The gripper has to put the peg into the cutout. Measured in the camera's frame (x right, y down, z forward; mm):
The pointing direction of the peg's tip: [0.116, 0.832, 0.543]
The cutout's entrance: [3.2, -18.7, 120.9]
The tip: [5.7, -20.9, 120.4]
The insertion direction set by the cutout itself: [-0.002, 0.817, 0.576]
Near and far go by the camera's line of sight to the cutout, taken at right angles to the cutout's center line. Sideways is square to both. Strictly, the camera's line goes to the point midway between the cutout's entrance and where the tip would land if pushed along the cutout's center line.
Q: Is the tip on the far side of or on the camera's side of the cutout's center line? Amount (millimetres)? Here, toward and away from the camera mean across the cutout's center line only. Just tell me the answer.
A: 0.9 mm to the far side
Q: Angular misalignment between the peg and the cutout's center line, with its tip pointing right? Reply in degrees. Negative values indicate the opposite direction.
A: 7
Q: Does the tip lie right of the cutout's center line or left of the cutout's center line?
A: right
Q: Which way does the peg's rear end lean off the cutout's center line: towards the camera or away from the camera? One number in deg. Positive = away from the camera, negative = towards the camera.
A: 2
